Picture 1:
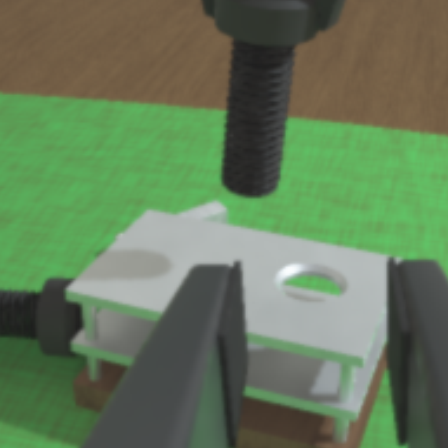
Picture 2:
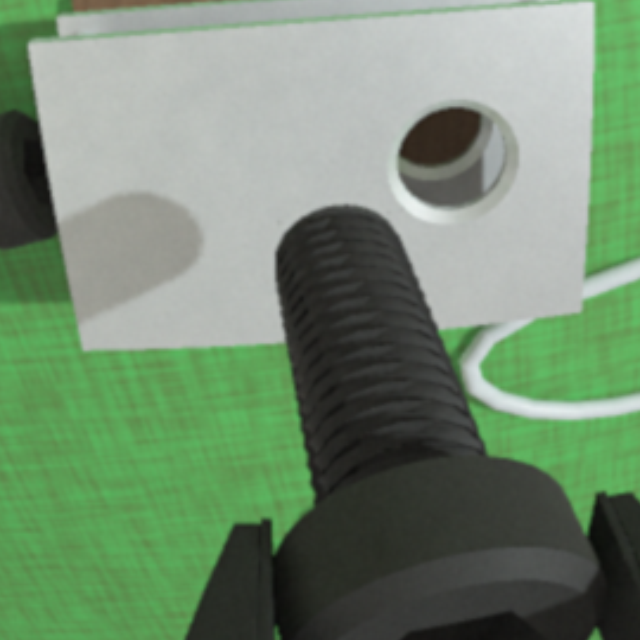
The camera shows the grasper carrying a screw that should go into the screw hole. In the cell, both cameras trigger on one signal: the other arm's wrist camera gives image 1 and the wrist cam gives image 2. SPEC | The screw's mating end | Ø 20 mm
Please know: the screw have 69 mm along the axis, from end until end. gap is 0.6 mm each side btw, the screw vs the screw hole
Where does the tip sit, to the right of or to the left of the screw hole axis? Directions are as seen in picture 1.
left
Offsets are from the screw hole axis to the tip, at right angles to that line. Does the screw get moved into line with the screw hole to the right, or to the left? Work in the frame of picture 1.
right
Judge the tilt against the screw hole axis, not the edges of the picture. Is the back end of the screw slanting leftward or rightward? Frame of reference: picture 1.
It slants rightward.
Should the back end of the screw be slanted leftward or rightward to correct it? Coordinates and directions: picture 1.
It should be slanted leftward.
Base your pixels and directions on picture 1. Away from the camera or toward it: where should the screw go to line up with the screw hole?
Toward it
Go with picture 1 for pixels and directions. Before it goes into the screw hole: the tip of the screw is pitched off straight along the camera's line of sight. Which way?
Away from the lens
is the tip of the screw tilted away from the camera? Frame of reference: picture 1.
yes
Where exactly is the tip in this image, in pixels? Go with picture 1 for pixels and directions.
(249, 183)
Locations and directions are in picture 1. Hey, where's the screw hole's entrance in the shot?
(311, 282)
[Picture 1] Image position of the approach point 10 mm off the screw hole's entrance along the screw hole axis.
(313, 256)
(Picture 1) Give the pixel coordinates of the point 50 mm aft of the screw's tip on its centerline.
(264, 44)
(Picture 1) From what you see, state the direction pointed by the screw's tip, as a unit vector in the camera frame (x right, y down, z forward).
[-0.11, 0.77, 0.63]
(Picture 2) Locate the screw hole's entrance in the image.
(454, 163)
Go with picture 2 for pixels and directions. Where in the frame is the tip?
(337, 257)
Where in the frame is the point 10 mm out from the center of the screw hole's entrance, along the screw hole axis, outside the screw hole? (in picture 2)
(464, 184)
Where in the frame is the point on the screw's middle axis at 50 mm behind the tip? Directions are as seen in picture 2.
(411, 512)
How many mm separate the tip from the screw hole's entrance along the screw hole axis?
33.0 mm
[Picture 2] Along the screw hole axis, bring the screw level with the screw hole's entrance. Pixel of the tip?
(327, 173)
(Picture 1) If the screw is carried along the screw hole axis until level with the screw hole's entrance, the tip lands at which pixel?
(246, 268)
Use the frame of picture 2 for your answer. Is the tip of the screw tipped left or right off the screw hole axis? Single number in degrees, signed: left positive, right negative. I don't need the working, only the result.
4
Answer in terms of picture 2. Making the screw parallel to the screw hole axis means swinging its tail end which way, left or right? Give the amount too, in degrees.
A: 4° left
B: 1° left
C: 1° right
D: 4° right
A
